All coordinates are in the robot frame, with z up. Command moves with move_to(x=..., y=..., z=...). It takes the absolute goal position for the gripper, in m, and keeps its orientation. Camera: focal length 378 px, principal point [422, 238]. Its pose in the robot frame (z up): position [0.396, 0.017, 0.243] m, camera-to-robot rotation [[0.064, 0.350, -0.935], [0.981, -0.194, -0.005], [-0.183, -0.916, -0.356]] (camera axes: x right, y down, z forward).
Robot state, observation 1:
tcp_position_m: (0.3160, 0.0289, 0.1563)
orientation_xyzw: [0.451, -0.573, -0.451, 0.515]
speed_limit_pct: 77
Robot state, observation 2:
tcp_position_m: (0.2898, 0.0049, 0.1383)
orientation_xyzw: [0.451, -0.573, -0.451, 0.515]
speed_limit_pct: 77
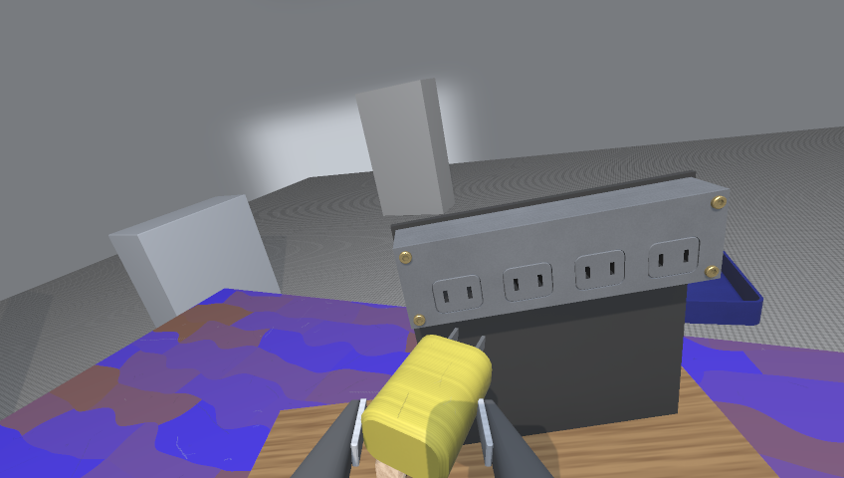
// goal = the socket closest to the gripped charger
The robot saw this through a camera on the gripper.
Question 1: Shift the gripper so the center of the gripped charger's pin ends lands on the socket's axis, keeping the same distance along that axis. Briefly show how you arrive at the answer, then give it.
Now at (0.2898, 0.0049, 0.1383)
Move by (-0.0001, -0.0017, 0.0031)
x: 0.2898 - 0.0001 = 0.2897
y: 0.0049 - 0.0017 = 0.0032
z: 0.1383 + 0.0031 = 0.1414
Answer: move_to(x=0.2897, y=0.0032, z=0.1414)

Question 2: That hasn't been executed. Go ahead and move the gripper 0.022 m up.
move_to(x=0.2898, y=0.0049, z=0.1603)

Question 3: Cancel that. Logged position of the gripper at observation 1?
(0.3160, 0.0289, 0.1563)

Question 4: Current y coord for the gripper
0.0049 m
